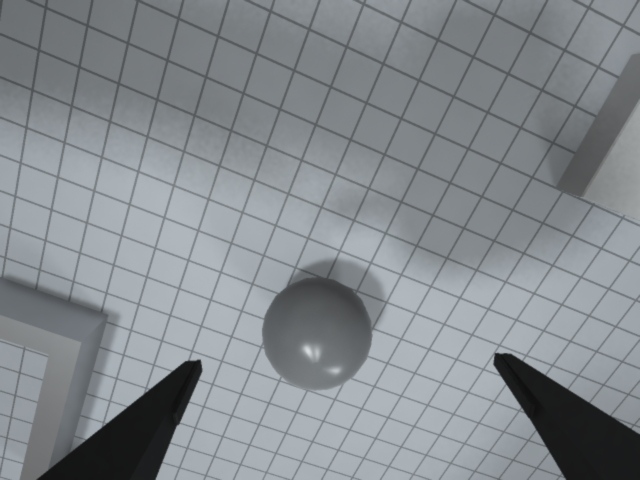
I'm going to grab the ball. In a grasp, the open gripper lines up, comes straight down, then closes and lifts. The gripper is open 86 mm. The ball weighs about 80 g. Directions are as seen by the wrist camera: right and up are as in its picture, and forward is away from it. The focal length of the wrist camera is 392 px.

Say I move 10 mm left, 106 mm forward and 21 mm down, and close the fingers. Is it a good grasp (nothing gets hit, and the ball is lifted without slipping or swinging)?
Yes

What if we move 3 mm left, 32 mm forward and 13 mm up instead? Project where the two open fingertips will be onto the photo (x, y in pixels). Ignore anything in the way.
(218, 302) and (447, 297)

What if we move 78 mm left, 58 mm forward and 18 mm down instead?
(65, 364) and (258, 360)

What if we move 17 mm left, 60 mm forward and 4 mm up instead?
(205, 313) and (397, 309)

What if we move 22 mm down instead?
(202, 437) and (493, 431)
